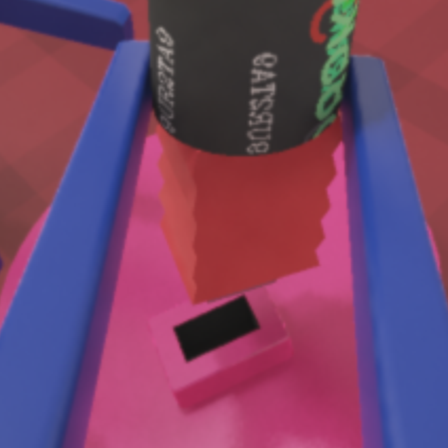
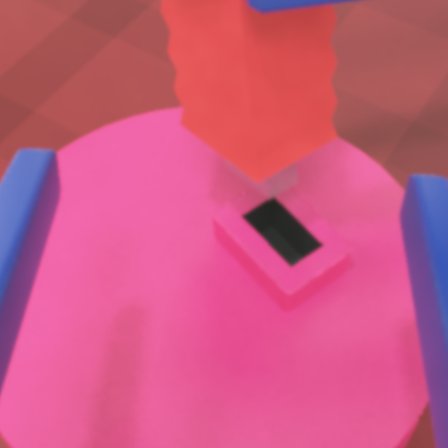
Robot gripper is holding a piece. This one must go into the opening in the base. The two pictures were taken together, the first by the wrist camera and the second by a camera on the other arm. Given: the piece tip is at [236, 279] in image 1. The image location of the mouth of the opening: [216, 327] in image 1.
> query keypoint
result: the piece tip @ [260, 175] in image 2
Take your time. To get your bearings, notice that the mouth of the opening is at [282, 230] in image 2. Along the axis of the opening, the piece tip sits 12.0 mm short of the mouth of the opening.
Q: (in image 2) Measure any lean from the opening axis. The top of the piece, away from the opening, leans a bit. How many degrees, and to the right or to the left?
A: 6.3° to the left

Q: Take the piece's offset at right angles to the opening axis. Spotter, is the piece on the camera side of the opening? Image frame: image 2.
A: No

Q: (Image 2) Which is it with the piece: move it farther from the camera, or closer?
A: Move it closer to the camera, 4.7 mm.

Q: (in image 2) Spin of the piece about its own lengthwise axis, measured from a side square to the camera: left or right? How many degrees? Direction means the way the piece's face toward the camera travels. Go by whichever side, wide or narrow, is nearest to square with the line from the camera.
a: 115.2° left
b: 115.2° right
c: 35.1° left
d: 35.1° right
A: d

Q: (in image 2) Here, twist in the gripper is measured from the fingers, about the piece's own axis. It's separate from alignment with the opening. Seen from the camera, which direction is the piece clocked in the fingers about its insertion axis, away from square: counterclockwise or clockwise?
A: counterclockwise

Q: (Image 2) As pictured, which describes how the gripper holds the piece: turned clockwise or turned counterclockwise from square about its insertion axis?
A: It's held turned counterclockwise from square.

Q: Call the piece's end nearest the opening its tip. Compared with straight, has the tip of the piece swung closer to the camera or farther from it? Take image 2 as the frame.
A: closer

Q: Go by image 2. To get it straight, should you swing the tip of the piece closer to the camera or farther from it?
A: farther
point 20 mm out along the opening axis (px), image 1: [195, 273]
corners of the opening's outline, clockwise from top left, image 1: [171, 327], [244, 293], [261, 328], [186, 363]
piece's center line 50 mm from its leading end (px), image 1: [248, 86]
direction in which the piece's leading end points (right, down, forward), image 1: [-0.05, 0.74, 0.67]
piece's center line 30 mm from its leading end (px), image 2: [249, 44]
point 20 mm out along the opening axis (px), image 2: [287, 169]
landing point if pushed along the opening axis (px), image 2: [259, 210]
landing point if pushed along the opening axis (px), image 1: [246, 311]
